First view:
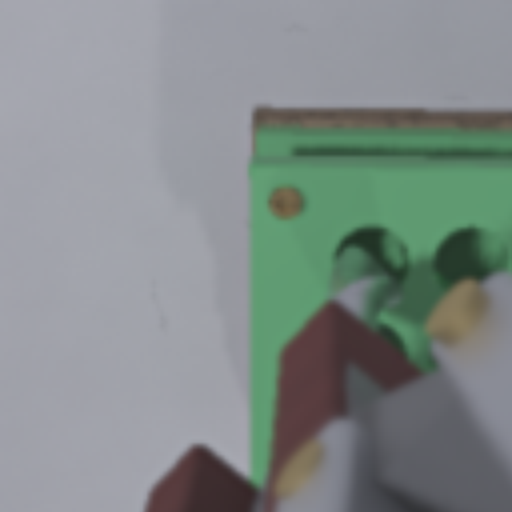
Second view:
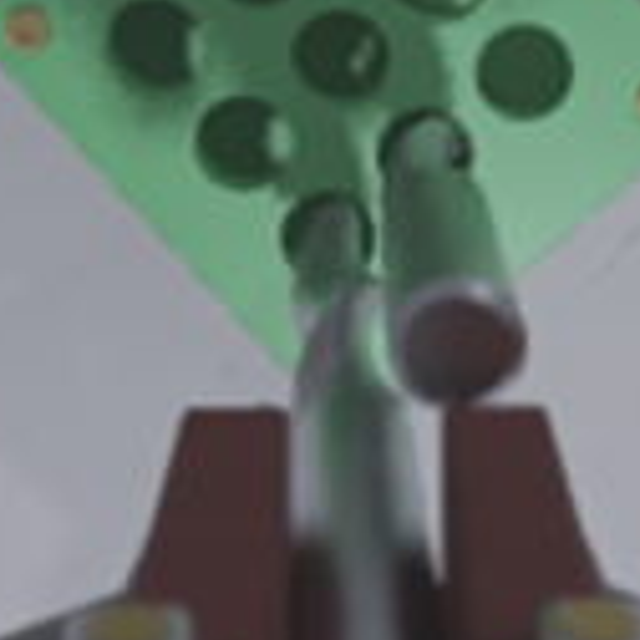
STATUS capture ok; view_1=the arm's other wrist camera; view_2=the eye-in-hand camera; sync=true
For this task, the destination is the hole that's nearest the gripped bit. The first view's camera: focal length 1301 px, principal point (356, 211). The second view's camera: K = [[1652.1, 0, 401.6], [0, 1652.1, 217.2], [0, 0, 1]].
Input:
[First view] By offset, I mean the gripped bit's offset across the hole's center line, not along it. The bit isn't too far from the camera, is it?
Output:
Yes, it is.
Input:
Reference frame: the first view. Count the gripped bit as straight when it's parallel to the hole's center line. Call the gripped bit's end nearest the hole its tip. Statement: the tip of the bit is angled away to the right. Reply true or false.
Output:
true
